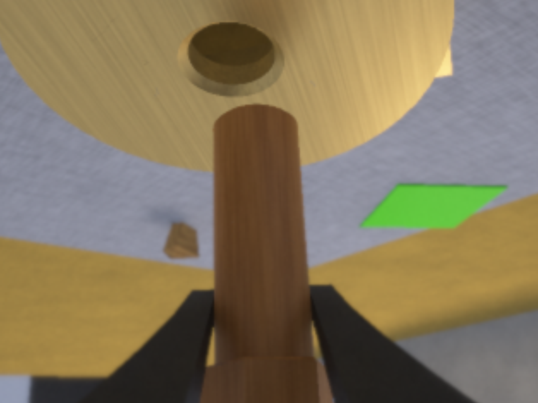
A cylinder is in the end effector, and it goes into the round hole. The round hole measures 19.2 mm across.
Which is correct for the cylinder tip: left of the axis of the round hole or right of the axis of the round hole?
right
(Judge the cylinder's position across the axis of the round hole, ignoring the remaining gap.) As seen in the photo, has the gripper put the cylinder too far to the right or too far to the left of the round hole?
It has put it too far to the right.
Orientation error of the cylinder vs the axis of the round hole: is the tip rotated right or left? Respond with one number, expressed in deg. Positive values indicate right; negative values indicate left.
-3
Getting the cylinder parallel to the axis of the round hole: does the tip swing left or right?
right
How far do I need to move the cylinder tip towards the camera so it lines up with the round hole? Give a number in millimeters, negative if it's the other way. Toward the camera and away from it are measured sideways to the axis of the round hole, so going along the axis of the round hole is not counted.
+4
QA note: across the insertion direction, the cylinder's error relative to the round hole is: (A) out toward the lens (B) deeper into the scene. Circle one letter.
B
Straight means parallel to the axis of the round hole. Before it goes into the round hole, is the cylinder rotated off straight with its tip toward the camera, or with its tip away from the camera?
It's rotated with its tip toward the camera.
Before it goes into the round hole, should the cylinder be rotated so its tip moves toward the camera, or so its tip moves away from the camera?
It should be rotated so its tip moves away from the camera.
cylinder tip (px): [255, 124]
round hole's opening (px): [231, 61]
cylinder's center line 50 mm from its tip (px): [264, 367]
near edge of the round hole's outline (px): [231, 28]
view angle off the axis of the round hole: 46 degrees
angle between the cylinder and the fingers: 59 degrees
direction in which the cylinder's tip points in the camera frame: [-0.05, -0.90, 0.44]
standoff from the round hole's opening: 14 mm
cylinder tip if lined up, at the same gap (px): [228, 110]
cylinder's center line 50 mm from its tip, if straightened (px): [249, 357]
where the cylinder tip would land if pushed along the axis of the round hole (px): [256, 76]
